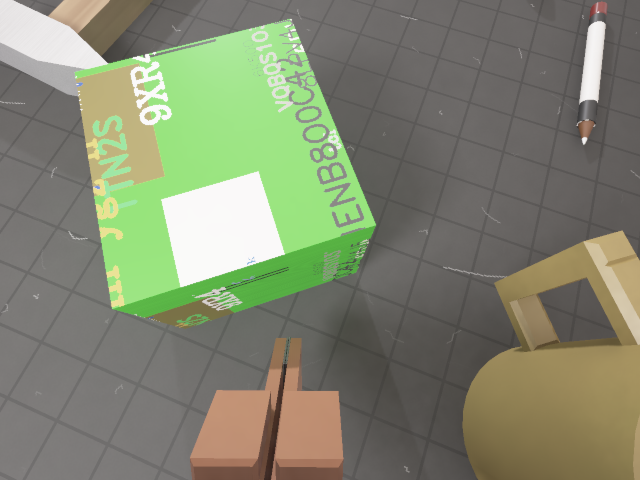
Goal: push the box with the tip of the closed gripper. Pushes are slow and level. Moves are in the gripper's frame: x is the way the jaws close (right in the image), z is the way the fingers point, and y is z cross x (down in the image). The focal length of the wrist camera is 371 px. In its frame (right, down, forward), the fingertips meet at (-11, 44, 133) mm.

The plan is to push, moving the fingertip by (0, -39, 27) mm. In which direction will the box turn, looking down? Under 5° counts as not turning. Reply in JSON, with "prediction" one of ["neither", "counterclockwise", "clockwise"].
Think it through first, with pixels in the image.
The push goes from (289, 362) to (294, 236).
In the image, it goes mostly up.
The center of mass is at (234, 185).
The push's line passes right of the center of mass.
Pushing up, right of the center of mass, turns it counterclockwise.
Answer: {"prediction": "counterclockwise"}
